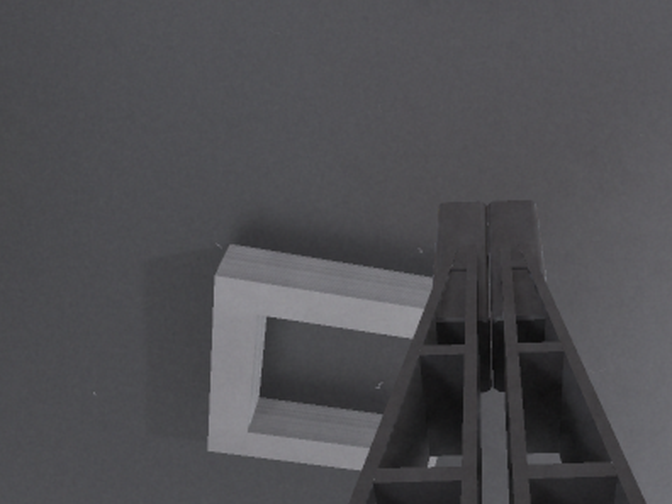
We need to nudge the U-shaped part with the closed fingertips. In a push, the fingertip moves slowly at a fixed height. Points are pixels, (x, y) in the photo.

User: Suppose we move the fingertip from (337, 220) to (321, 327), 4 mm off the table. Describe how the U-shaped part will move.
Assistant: It slides along with almost no turn.
